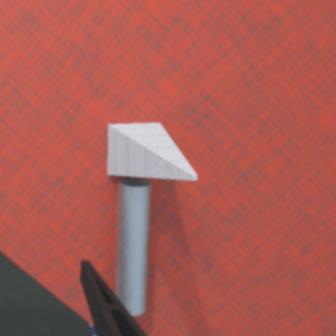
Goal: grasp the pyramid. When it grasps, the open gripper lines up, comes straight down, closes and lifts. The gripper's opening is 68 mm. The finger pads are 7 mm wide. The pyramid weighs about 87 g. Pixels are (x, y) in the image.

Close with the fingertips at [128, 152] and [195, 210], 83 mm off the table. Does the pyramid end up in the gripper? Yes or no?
No
